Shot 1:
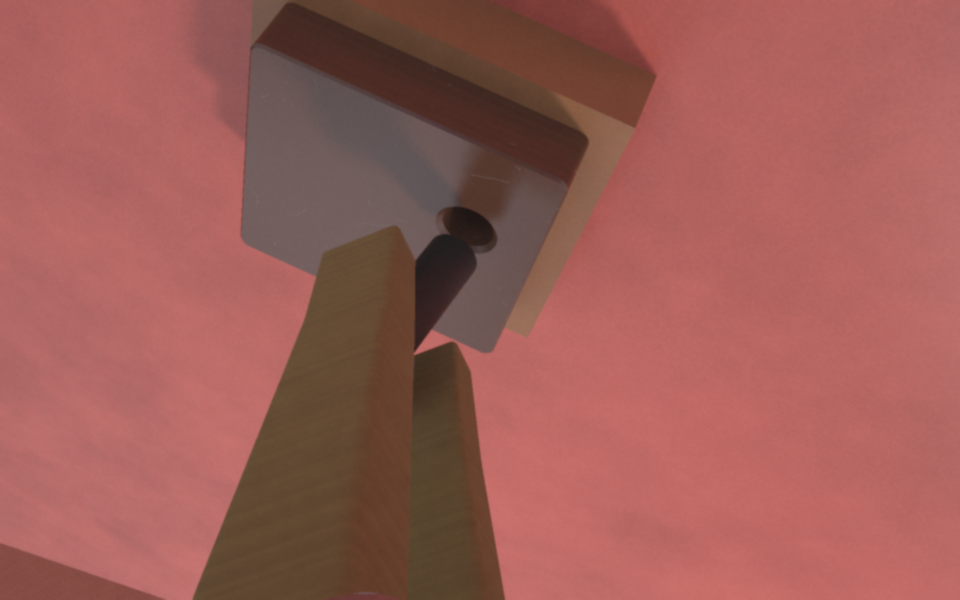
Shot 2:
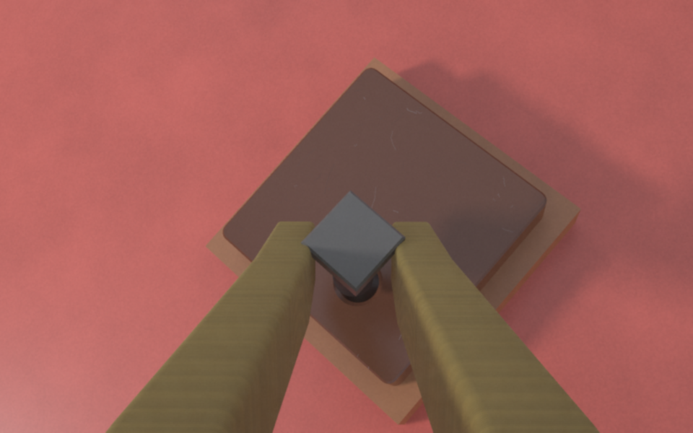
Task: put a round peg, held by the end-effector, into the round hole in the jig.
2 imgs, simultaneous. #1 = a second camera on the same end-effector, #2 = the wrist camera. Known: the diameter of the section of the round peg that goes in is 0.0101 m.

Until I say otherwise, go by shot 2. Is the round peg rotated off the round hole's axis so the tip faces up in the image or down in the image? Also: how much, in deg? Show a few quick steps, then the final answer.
Tip at (353, 276)
30 mm back along its center line: (353, 248)
If it were straight, that would be at (328, 250)
The difference has a component of 1.2 px up in the image
At about 4.64 px/mm, that's 1.2 / 4.64 = 0.3 mm
Its back end leans asin(0.3 / 30) = 1° that way, so its tip points down in the image
Final answer: 1° down
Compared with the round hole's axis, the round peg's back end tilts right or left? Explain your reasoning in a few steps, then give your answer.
Tip at (353, 276)
30 mm back along its center line: (353, 248)
If it were straight, that would be at (328, 250)
The difference has a component of 24.7 px right
At about 4.68 px/mm, that's 24.7 / 4.68 = 5.3 mm
Its back end leans asin(5.3 / 30) = 10° that way, so its tip points left
Final answer: Right
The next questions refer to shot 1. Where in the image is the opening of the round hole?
(466, 230)
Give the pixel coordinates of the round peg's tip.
(453, 255)
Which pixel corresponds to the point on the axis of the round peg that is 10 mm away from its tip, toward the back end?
(428, 287)
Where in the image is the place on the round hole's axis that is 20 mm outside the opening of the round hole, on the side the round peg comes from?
(427, 306)
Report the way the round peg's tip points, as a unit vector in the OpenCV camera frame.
[0.43, -0.61, 0.66]
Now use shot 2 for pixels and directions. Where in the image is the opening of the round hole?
(357, 281)
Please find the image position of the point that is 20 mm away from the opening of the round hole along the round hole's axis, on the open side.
(343, 265)
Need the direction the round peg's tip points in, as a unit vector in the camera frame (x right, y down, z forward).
[0.01, 0.27, 0.96]
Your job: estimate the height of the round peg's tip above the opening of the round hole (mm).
7.0
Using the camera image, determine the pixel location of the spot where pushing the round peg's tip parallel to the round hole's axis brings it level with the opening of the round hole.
(357, 281)
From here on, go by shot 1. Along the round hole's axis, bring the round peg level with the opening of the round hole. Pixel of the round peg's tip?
(466, 230)
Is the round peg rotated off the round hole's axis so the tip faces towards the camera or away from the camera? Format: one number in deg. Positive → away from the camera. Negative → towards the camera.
7
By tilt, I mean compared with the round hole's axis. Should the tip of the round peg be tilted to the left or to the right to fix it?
The tip should be tilted to the left.
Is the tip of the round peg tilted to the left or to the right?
The tip is tilted to the right.
